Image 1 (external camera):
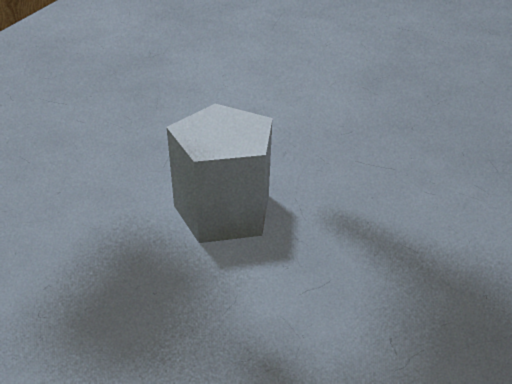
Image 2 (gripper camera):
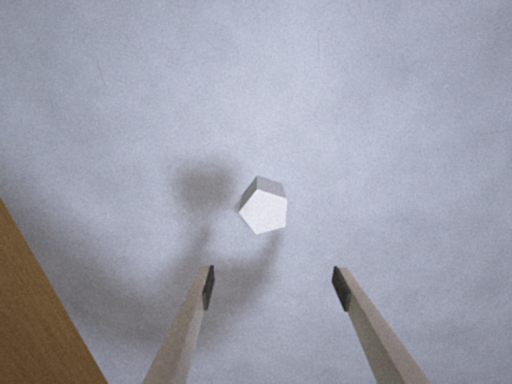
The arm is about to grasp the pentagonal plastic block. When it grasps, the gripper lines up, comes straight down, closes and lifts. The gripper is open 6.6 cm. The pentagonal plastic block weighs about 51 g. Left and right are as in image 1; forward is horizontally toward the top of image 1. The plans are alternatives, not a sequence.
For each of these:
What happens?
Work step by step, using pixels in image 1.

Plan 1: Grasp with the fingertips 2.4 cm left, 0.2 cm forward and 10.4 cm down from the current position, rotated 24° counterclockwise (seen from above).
Open fingertips: [157, 226] and [177, 136]
Their height above the table: 1.6 cm
Way in: clear.
The fingers overlap it by 2.7 cm from their tips.
They meet a corner or a slope.
That's too steep for friction to hold.
Answer: It slips out as the fingers close.

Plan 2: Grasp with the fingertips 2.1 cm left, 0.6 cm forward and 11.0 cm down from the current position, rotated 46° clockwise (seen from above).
Open fingertips: [105, 195] and [246, 168]
Their height above the table: 1.1 cm
Way in: a finger hits the pentagonal plastic block at [250, 113].
Answer: A finger hits the pentagonal plastic block on the way in.

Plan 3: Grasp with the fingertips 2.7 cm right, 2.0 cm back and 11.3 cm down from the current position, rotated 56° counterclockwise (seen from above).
Open fingertips: [245, 184] and [333, 276]
Their height above the table: 0.8 cm
Way in: a finger hits the pentagonal plastic block at [235, 122].
Answer: A finger hits the pentagonal plastic block on the way in.

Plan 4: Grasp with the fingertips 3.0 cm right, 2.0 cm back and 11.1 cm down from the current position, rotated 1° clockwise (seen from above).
Open fingertips: [258, 275] and [317, 181]
Their height above the table: 0.9 cm
Way in: clear.
Between the pads: nothing. They close 0.6 cm to the side of it.
Answer: The fingers miss it, and close on air.

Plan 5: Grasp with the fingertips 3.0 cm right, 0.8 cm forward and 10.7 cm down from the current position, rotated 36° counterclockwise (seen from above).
Open fingertips: [274, 137] and [310, 224]
Their height above the table: 1.3 cm
Way in: clear.
Between the pads: nothing. They close 0.3 cm to the side of it.
Answer: The fingers miss it, and close on air.
